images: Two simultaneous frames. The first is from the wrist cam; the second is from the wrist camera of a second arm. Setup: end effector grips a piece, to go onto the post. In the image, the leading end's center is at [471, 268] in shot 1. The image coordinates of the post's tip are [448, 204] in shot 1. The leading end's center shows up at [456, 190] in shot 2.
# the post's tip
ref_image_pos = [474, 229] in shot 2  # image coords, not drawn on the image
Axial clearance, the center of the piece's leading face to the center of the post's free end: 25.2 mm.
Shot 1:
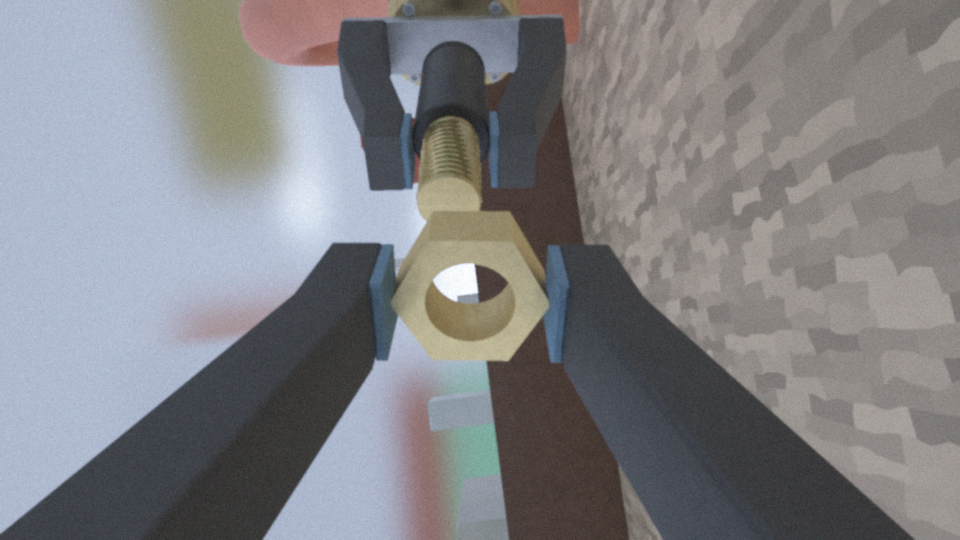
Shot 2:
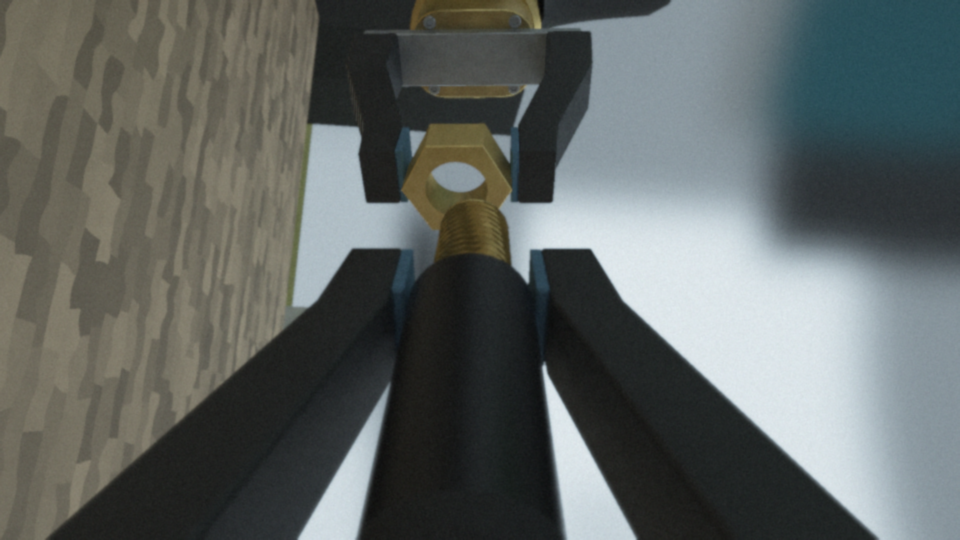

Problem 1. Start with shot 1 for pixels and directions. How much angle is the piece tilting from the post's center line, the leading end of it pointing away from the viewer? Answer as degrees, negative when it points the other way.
9
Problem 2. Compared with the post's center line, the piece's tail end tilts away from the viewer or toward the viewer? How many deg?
Toward, 9°
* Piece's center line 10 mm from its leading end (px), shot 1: [470, 294]
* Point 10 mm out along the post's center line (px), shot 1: [448, 227]
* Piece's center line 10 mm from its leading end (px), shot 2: [458, 172]
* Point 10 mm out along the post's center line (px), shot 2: [474, 212]
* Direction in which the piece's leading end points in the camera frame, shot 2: [-0.03, 0.61, -0.79]
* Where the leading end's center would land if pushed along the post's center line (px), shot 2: [451, 229]
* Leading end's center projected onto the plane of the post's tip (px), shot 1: [470, 203]
